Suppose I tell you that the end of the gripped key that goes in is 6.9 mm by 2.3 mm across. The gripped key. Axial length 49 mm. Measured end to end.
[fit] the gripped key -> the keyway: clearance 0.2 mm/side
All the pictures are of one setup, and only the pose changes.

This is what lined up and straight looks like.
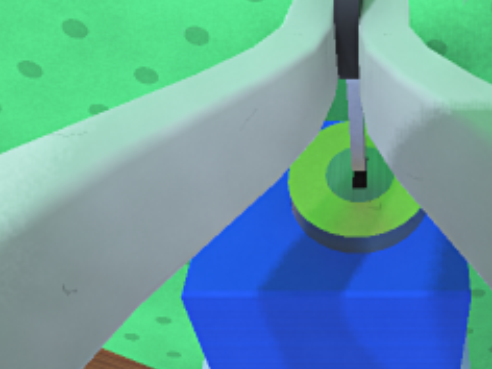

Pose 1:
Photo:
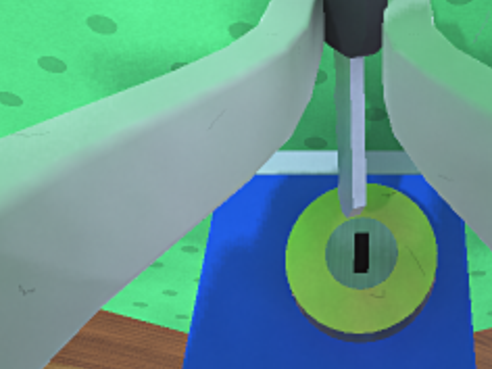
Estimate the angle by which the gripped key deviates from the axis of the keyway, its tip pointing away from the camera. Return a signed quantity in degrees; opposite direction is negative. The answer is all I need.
-34
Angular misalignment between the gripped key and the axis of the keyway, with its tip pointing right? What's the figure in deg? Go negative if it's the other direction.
-4
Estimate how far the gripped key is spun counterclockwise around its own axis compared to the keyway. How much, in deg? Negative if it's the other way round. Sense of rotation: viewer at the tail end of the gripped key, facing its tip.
+28
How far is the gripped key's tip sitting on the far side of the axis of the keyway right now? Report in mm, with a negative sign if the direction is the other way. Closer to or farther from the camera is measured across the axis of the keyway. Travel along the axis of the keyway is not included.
+2
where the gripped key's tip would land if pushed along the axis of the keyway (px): (354, 243)

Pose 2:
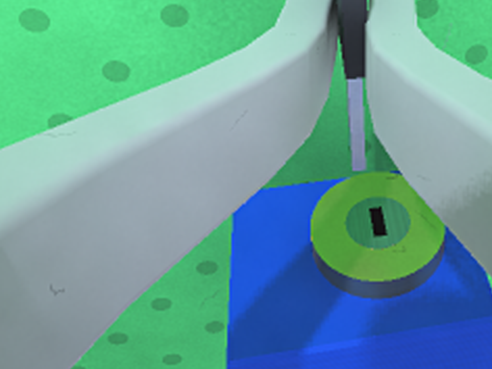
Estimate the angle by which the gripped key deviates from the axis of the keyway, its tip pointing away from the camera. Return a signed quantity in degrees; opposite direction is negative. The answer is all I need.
+7
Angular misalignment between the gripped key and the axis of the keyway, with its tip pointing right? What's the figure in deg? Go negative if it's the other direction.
0
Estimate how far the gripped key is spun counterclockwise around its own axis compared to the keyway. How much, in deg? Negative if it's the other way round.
-1
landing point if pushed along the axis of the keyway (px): (360, 221)

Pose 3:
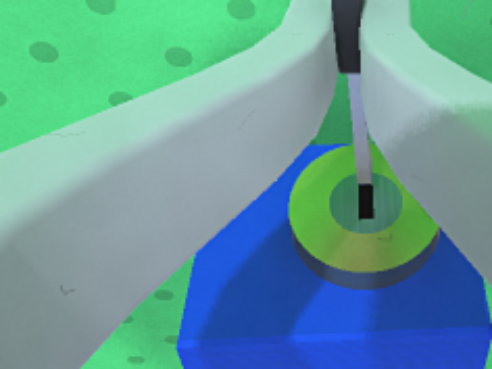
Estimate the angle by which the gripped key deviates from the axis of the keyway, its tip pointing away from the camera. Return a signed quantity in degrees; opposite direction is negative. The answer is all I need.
-6
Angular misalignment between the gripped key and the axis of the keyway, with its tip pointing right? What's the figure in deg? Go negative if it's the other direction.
+3
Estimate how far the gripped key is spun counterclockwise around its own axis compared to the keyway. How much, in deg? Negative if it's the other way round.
-3
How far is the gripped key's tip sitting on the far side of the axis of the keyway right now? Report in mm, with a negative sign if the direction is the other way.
+4
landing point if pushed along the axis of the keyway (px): (365, 181)

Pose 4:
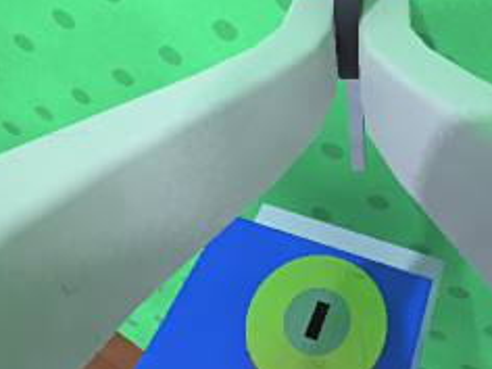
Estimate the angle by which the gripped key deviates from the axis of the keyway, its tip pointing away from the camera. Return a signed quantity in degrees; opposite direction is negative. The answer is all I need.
-1
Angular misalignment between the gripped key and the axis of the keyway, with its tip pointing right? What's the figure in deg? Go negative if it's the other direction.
+5
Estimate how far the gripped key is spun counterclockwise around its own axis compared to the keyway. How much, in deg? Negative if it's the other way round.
+16
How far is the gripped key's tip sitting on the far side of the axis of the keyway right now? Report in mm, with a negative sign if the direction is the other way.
+17
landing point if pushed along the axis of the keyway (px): (351, 242)

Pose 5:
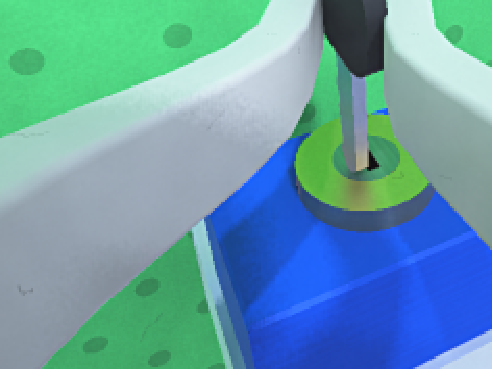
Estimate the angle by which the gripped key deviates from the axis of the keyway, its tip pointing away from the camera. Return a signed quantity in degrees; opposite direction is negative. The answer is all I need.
+9
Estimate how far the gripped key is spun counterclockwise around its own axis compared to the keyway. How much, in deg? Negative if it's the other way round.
+2
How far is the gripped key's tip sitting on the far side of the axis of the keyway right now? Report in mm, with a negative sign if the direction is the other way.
-3
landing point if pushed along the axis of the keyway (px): (354, 167)

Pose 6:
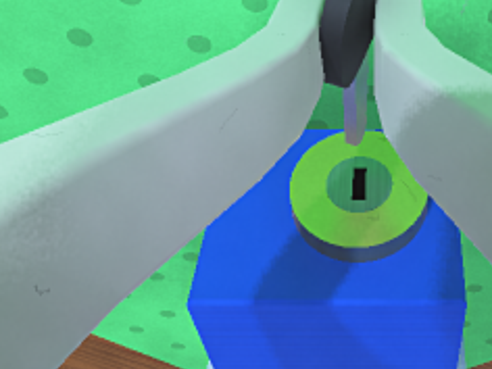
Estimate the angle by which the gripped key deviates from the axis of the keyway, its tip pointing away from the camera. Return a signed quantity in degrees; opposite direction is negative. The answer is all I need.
+11
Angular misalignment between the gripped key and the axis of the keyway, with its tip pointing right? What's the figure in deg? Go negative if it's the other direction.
-1
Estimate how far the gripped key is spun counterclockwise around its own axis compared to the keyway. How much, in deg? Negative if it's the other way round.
-18
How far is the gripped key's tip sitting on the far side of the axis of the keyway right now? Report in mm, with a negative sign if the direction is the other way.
+6
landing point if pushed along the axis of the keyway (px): (358, 157)

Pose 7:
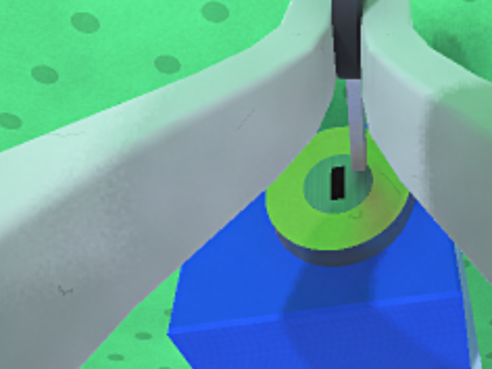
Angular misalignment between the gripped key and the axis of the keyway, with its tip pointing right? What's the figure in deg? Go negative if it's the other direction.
-7
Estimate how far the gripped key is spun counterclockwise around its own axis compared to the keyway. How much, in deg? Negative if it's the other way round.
-7
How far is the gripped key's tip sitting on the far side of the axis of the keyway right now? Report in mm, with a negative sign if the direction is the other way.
+2
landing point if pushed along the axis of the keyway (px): (360, 166)
